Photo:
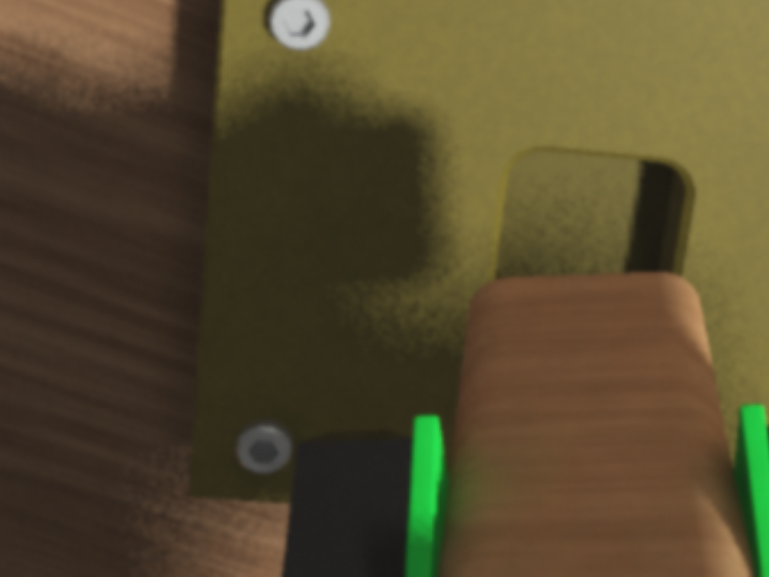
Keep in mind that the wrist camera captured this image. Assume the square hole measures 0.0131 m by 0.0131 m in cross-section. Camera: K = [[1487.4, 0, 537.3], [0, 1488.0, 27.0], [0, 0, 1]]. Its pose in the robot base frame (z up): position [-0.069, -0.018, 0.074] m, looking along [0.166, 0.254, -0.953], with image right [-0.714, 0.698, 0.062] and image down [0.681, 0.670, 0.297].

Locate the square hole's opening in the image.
[590, 242]

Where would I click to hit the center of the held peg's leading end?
[586, 379]

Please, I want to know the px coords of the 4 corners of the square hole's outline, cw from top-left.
[511, 151], [691, 168], [664, 329], [490, 315]

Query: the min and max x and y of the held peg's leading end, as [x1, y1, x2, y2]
[465, 270, 703, 482]

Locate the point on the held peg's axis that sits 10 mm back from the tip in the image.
[591, 483]

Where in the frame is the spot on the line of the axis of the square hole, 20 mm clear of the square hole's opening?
[621, 386]

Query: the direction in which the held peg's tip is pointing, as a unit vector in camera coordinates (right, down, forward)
[0.01, -0.29, 0.96]

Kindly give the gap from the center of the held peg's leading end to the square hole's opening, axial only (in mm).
25.9

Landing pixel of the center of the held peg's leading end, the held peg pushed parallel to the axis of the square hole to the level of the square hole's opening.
[553, 192]

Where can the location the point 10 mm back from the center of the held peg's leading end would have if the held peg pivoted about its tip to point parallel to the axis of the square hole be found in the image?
[605, 484]

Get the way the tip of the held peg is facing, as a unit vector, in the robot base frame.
[-0.05, 0.06, -1.00]

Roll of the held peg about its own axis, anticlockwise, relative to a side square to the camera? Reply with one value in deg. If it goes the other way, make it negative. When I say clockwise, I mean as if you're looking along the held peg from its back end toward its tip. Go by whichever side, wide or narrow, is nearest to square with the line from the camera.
0

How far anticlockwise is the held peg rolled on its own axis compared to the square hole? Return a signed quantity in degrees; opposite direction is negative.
10

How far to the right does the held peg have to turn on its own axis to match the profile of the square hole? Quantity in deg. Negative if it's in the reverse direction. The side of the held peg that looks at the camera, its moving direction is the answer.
10

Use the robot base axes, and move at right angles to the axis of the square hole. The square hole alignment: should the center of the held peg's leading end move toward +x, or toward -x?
+x

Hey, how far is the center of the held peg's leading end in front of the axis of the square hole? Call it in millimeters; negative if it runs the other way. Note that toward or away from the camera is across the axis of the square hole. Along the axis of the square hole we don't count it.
4.5

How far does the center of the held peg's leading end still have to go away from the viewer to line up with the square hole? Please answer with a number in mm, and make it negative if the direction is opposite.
4.5

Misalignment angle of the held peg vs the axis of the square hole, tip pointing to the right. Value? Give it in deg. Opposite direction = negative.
4

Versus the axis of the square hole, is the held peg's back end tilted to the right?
No
